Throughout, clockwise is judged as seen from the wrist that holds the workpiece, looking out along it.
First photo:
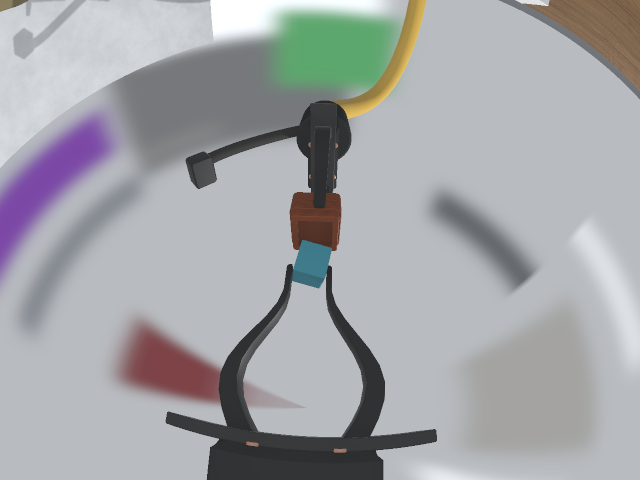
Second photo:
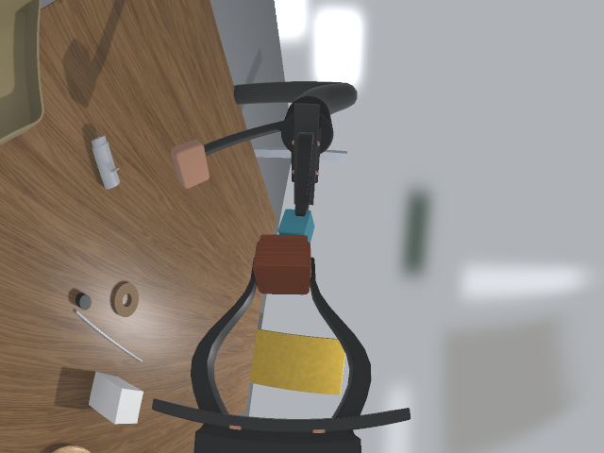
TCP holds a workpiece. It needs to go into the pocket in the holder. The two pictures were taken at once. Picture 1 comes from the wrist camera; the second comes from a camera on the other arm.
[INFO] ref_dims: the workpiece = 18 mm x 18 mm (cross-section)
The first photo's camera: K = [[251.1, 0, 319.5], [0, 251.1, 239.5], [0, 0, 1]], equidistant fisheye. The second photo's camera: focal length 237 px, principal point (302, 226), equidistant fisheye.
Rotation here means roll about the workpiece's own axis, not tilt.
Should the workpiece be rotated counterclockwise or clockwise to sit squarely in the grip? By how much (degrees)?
Counterclockwise, 10°

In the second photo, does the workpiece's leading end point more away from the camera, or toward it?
Toward
